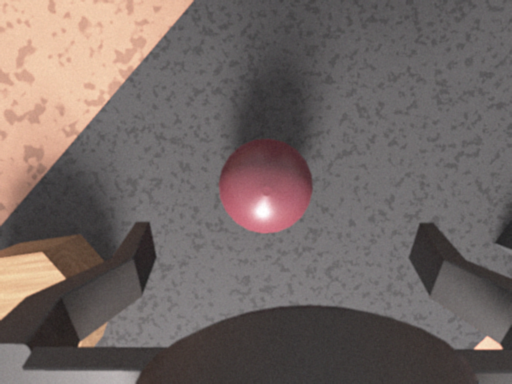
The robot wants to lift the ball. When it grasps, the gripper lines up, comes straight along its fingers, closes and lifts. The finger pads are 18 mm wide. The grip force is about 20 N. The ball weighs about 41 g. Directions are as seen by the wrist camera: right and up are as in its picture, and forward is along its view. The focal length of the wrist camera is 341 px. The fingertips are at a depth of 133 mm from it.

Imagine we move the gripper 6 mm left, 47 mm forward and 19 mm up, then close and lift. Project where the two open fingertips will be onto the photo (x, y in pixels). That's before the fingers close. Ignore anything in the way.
(169, 191) and (361, 191)

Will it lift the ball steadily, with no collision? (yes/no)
yes

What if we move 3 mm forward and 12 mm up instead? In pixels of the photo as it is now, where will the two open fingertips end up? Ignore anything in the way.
(155, 207) and (410, 208)

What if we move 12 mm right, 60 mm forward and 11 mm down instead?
(206, 243) and (385, 244)

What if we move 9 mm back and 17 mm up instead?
(145, 197) and (425, 198)

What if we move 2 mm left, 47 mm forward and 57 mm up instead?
(176, 119) and (368, 120)
